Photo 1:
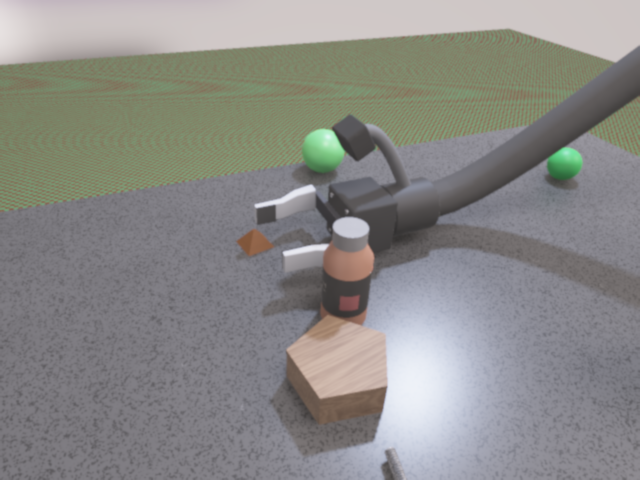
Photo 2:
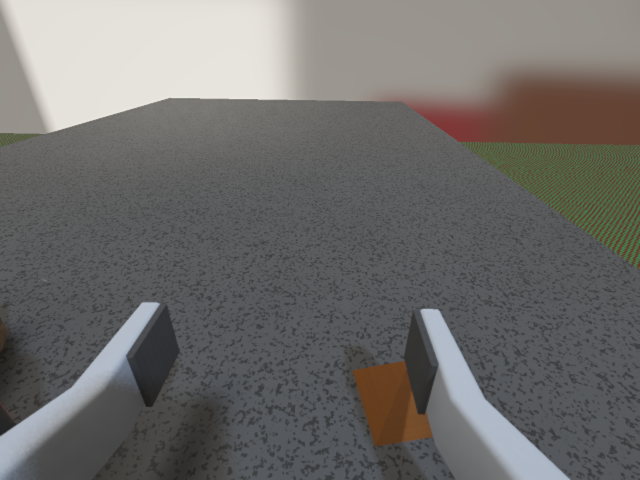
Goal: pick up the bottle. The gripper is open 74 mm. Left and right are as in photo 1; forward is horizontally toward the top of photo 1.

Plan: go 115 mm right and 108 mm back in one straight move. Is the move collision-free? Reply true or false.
false
